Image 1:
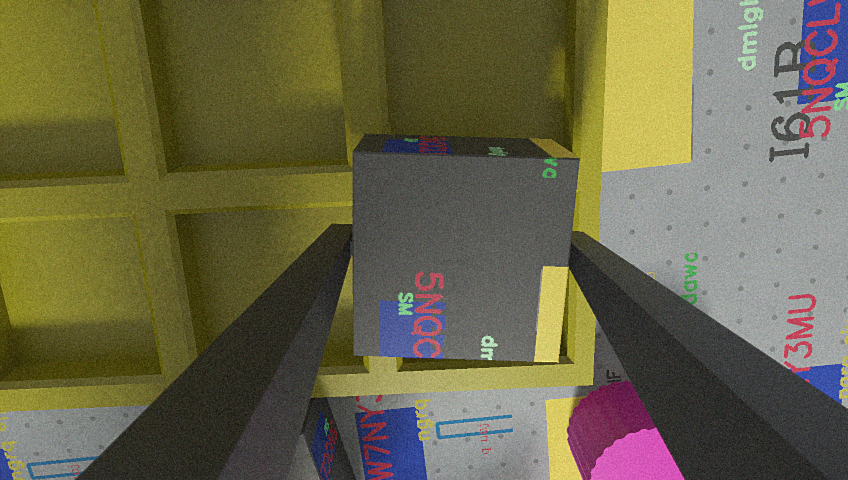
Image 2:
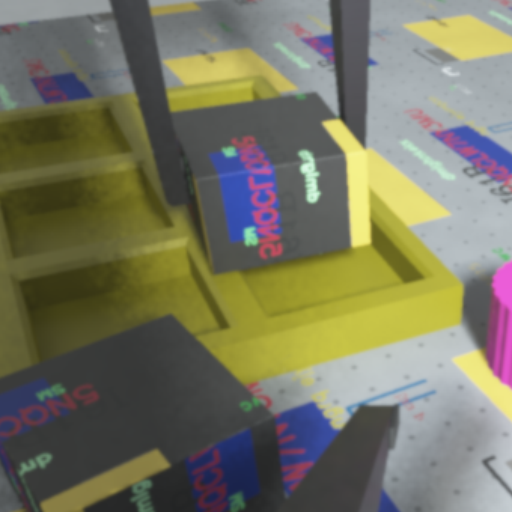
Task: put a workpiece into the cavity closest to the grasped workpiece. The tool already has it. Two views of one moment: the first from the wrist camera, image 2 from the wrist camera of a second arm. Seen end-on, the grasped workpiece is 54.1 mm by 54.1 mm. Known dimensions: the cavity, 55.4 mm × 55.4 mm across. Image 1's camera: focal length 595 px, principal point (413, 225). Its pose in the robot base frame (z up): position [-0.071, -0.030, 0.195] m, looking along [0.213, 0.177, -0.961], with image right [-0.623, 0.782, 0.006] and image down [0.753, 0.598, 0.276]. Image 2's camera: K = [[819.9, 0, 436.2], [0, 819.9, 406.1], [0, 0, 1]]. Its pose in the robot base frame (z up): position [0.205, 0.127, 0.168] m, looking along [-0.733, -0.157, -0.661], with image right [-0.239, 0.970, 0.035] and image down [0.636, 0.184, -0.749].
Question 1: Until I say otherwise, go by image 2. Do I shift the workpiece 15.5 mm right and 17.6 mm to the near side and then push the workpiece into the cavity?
No. Roll the workpiece 4° counterclockwise, as seen from its rear end. Then make that move, and push it straight in.
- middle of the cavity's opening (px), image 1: (484, 285)
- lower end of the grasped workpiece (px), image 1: (453, 225)
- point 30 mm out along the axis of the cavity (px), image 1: (497, 326)
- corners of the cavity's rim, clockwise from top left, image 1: (393, 205), (573, 196), (568, 358), (402, 366)
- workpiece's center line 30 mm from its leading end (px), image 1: (459, 257)
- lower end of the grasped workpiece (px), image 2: (274, 222)
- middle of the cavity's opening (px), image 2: (321, 253)
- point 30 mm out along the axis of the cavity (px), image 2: (315, 173)
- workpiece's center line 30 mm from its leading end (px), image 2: (263, 142)
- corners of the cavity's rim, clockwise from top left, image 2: (220, 233), (362, 203), (427, 274), (271, 313)
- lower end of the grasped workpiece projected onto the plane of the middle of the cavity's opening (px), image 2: (275, 230)
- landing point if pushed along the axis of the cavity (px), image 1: (453, 222)
